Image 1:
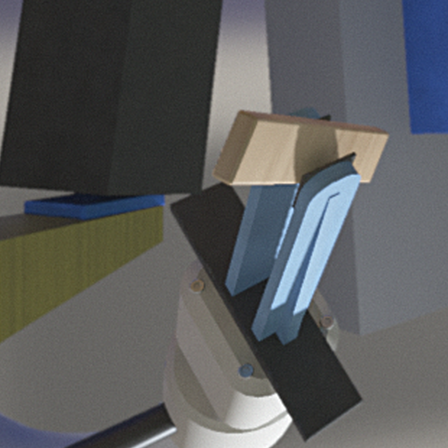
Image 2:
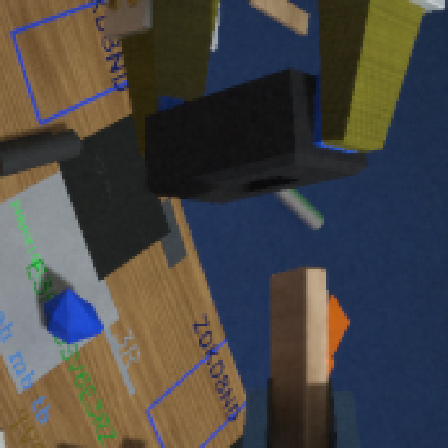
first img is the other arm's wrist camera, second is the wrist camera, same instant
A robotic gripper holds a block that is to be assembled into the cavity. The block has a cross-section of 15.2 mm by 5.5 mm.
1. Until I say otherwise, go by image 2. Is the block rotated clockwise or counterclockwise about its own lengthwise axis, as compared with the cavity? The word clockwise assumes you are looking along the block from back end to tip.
Counterclockwise
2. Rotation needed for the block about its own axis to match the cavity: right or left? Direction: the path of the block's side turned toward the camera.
Right
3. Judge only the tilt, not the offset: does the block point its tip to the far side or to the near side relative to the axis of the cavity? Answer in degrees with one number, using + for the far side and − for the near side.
5
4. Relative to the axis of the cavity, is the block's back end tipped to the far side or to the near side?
Near side
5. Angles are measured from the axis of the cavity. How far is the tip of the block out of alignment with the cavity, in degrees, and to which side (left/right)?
5 degrees, right
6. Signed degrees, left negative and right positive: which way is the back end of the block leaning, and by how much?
-5°
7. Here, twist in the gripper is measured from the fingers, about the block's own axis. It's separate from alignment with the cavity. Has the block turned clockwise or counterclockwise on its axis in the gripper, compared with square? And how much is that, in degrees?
Clockwise, 29°
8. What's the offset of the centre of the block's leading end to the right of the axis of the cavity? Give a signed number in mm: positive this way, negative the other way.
7.2
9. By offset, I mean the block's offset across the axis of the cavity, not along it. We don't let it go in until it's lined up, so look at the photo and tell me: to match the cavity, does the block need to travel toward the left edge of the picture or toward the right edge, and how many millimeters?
Toward the left edge, 7.2 mm
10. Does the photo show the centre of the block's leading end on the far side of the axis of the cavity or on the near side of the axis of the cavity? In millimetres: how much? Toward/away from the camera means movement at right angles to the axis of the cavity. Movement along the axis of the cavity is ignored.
Near side, 11.7 mm
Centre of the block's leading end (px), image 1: (233, 146)
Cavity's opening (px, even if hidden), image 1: (171, 70)
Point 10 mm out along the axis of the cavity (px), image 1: (213, 77)
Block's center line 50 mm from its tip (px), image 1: (354, 153)
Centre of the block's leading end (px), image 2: (298, 271)
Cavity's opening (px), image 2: (259, 185)
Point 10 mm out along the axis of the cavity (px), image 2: (262, 228)
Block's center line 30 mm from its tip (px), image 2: (298, 413)
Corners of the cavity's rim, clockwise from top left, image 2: (215, 189), (277, 175), (304, 180), (243, 193)
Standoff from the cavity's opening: 21.2 mm
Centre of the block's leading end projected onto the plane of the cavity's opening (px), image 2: (290, 173)
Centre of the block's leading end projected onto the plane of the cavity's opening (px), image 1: (145, 141)
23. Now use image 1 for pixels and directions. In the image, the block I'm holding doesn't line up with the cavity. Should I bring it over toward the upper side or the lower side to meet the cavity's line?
upper
